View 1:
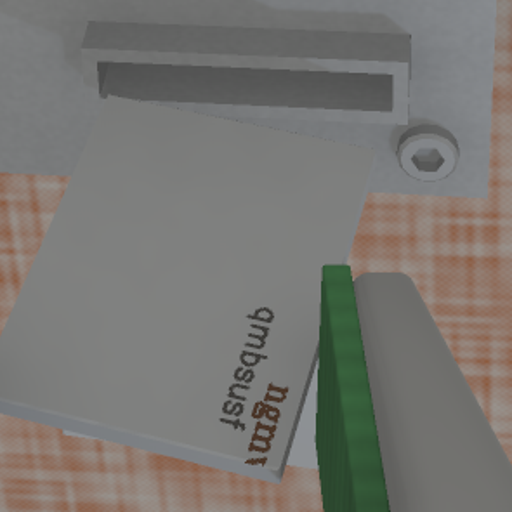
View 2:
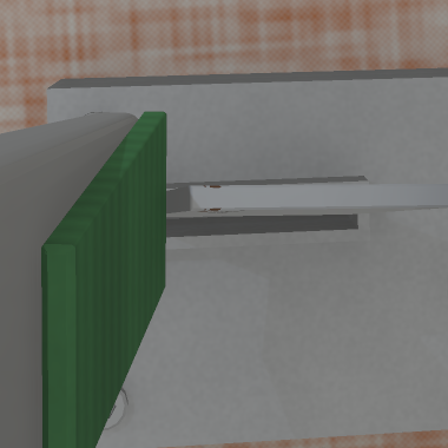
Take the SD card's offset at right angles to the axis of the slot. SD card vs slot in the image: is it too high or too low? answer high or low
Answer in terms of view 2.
high
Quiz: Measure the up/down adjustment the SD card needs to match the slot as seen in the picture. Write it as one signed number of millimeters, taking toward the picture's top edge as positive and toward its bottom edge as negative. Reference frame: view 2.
-2 mm
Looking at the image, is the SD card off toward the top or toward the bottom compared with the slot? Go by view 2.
It's off toward the top of the image.
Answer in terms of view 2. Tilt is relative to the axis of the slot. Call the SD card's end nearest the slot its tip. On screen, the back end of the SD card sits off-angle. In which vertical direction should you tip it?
Down
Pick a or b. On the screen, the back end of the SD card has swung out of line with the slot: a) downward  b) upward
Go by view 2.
b
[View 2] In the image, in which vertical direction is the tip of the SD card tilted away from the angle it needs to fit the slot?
Down
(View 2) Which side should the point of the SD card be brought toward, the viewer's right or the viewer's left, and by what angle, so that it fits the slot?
The viewer's right, 10°
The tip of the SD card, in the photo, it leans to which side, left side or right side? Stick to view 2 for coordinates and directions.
left
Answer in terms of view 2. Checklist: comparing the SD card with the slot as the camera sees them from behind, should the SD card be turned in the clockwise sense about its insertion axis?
No
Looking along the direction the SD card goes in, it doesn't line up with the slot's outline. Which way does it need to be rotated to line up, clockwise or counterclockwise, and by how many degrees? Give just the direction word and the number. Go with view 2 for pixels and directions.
counterclockwise 2
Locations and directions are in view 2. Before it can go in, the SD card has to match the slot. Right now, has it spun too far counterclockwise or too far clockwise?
clockwise
